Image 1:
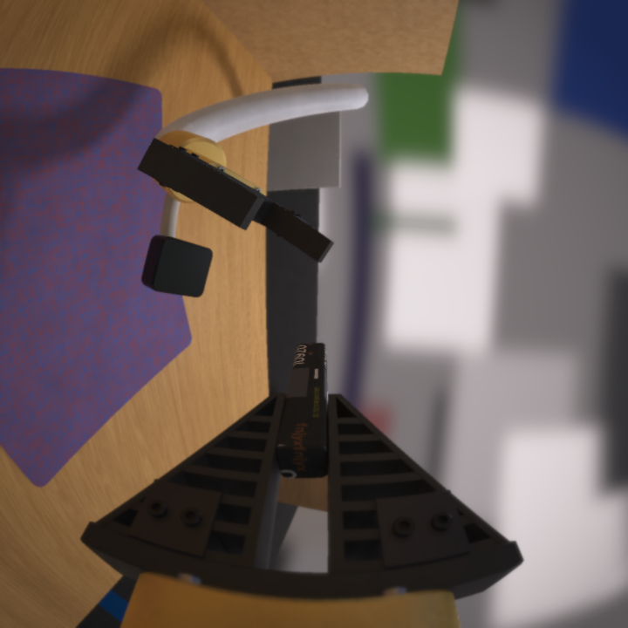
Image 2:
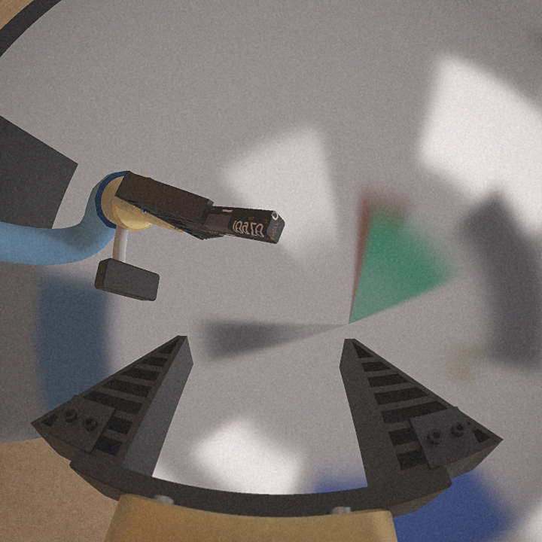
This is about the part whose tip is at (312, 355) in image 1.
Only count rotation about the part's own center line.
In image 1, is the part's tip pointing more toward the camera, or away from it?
Away
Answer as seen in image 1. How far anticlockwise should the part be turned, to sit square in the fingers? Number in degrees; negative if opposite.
-5
